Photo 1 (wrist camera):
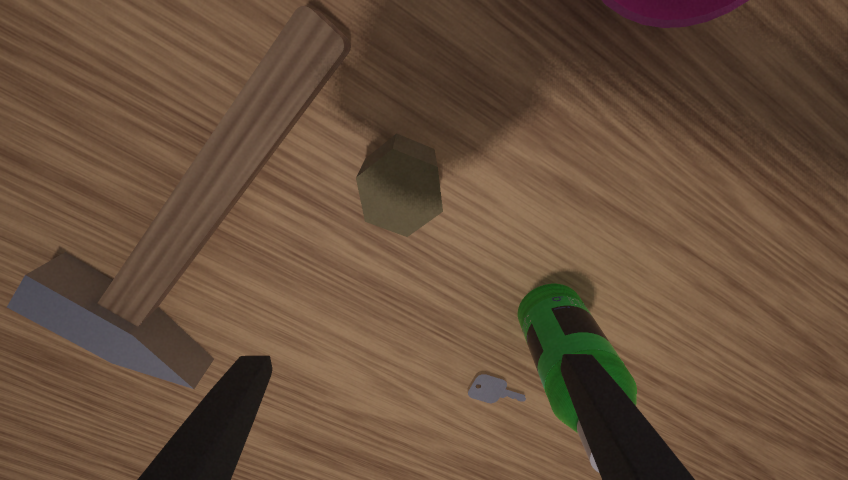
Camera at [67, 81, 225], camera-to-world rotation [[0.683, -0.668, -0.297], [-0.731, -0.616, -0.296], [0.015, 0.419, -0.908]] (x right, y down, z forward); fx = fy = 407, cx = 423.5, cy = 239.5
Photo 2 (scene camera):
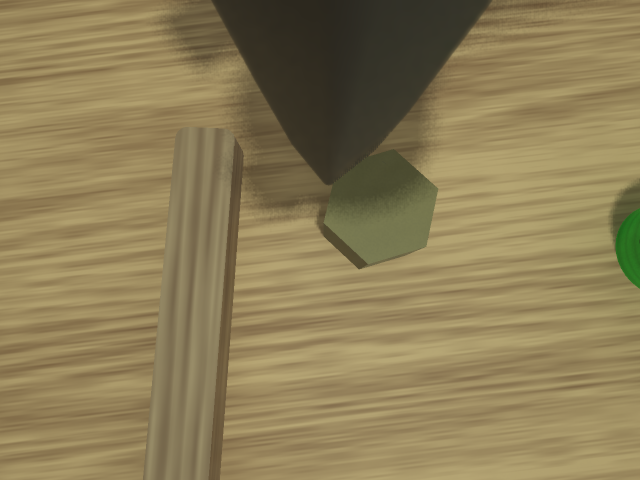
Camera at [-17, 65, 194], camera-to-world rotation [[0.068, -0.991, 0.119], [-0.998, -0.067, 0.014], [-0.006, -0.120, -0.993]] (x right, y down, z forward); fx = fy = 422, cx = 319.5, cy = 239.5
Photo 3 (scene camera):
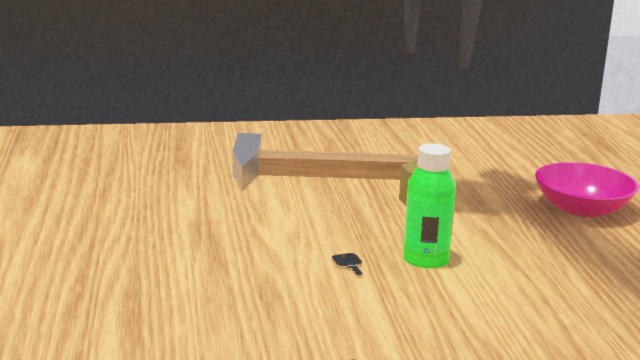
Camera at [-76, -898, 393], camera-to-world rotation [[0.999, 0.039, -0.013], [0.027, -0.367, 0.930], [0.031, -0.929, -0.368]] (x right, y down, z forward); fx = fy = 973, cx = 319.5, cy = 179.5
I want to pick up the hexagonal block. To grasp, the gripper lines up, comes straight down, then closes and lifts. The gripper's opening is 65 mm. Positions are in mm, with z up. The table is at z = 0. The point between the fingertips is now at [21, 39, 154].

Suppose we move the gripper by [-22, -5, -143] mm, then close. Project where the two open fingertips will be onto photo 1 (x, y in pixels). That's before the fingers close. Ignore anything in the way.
[339, 214] and [455, 214]

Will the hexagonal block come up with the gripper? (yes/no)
no
